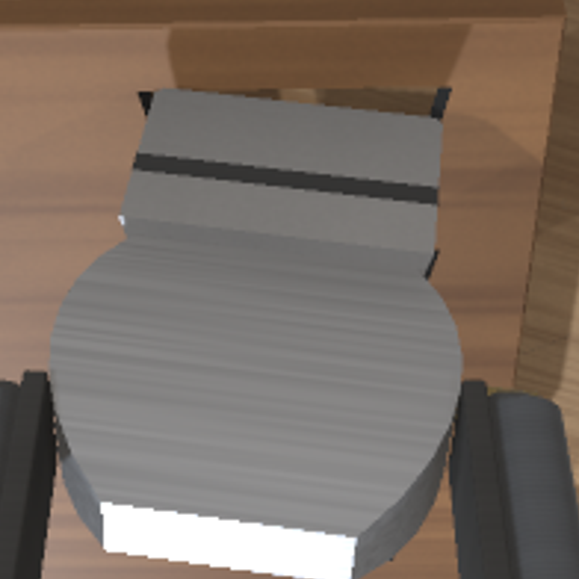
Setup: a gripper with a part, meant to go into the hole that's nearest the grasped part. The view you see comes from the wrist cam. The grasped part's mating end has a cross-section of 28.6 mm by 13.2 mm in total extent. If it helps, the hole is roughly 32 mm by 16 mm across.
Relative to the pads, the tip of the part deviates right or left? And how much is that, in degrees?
Right, 7 degrees
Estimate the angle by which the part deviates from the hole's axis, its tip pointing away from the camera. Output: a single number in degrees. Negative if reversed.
-1
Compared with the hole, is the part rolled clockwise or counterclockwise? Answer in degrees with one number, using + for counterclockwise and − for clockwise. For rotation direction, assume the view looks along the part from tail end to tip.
-3
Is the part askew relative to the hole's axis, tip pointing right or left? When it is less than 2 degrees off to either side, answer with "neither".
Right
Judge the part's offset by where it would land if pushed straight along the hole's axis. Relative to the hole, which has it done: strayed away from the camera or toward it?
toward
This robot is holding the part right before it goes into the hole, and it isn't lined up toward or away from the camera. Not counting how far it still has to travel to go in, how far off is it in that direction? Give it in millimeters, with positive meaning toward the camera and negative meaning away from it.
+2.2 mm
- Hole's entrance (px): (295, 147)
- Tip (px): (295, 148)
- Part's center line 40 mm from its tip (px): (238, 477)
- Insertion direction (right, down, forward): [0.02, -0.67, 0.74]
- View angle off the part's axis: 43 degrees
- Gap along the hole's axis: 2.7 mm
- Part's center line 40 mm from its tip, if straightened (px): (298, 478)
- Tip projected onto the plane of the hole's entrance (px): (295, 131)
